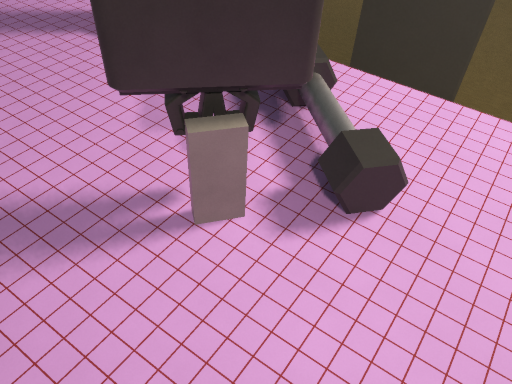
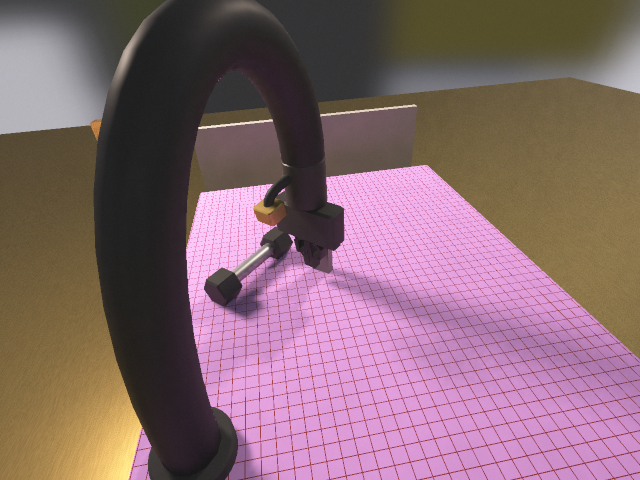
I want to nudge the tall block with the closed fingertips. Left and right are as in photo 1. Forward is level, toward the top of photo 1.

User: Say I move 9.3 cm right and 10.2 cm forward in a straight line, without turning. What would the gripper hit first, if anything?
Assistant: The dumbbell
